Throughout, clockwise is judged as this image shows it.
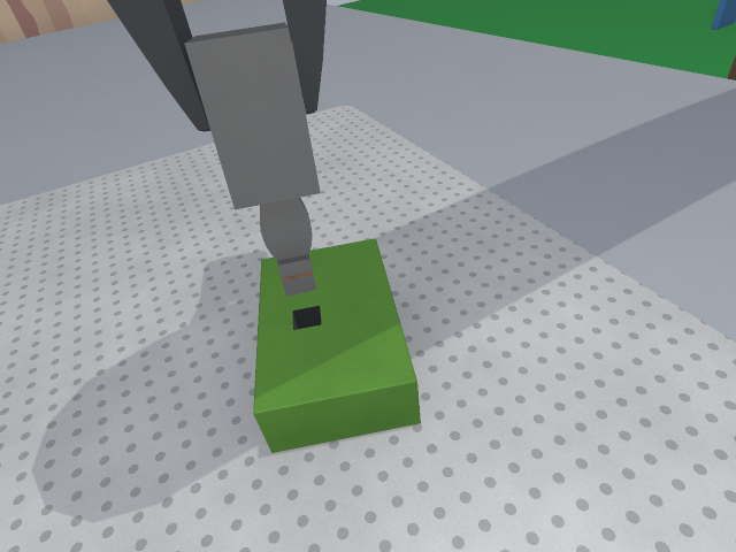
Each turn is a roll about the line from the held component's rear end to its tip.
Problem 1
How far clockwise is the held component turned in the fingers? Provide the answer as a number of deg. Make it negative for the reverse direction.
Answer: -4
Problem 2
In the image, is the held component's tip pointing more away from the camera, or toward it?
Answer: away
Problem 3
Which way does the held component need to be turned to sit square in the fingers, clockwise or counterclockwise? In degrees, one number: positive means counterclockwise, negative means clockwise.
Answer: -4
